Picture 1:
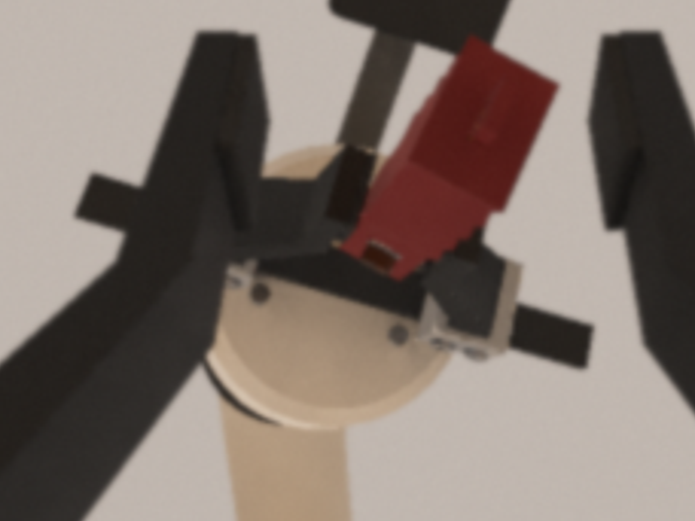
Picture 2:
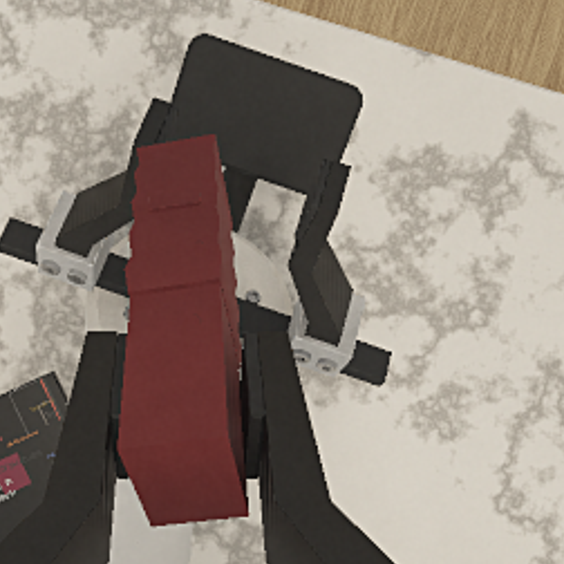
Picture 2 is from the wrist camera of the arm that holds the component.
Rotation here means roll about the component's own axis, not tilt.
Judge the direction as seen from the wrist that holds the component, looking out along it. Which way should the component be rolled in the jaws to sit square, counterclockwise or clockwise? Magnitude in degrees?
11.4° clockwise
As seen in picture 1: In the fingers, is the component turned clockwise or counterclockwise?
Clockwise
